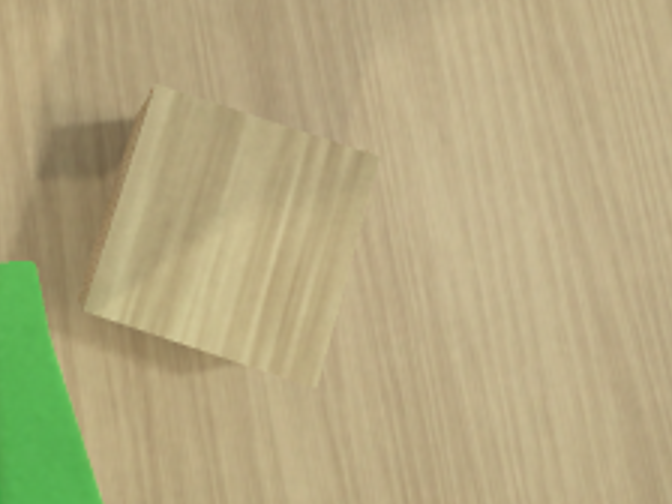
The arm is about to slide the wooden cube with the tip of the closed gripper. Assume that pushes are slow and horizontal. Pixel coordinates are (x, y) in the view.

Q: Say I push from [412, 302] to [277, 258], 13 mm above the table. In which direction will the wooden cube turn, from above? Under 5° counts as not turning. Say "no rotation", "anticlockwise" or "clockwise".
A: no rotation

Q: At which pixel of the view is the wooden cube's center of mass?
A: [213, 234]

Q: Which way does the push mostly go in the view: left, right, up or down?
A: left
